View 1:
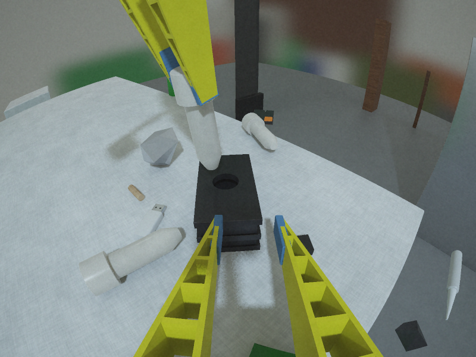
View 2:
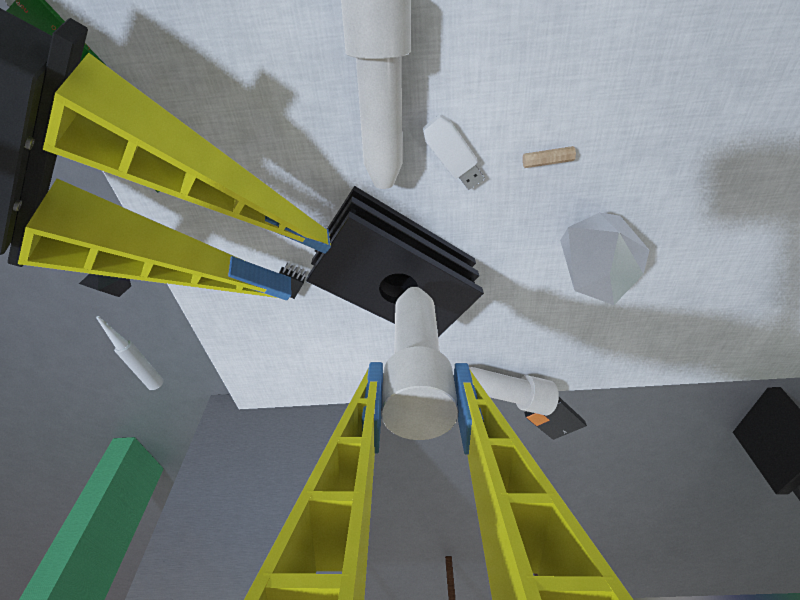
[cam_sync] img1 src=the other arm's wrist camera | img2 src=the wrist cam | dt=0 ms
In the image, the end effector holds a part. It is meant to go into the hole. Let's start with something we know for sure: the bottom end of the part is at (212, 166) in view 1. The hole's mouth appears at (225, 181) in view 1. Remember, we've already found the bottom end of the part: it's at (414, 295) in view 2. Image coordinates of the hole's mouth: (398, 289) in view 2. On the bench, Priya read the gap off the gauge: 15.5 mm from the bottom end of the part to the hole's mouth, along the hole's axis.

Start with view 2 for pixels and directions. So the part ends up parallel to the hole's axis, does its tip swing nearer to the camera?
yes

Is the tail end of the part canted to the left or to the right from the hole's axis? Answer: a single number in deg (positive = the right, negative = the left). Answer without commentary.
0

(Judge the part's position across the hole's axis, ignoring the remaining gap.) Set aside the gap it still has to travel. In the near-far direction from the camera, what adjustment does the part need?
Move it farther from the camera.

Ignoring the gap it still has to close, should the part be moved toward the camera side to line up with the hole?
No
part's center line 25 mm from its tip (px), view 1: (206, 143)
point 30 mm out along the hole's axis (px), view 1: (224, 153)
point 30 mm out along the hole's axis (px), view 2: (398, 321)
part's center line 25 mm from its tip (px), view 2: (415, 319)
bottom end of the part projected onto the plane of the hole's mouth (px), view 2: (413, 279)
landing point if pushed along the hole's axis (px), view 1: (213, 179)

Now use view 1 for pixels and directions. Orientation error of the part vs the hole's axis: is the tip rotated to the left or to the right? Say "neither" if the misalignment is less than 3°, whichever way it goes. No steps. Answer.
right

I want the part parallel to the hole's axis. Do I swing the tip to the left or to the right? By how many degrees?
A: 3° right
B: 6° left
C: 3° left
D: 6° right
B

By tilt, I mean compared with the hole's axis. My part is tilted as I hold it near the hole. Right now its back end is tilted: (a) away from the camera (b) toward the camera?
b

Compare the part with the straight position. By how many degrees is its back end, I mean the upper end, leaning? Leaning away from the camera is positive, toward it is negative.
-5°
